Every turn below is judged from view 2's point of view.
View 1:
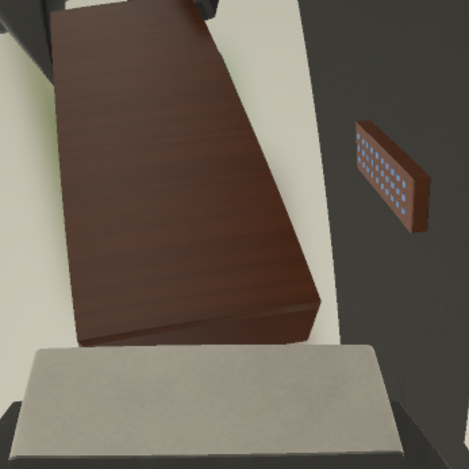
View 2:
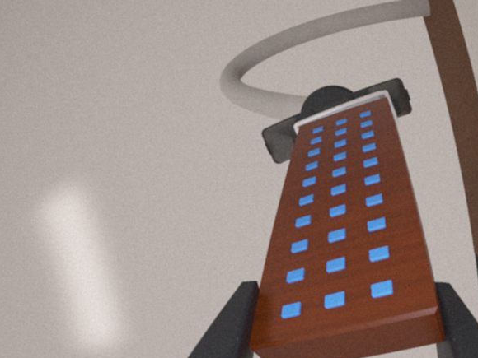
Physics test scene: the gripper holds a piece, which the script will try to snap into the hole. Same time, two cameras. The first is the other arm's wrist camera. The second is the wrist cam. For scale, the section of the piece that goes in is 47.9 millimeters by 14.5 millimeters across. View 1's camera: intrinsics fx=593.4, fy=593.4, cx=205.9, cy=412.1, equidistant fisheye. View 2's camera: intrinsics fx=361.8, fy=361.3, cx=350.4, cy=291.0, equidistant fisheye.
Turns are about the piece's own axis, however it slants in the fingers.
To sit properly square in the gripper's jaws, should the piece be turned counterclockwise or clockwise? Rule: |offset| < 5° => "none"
Clockwise
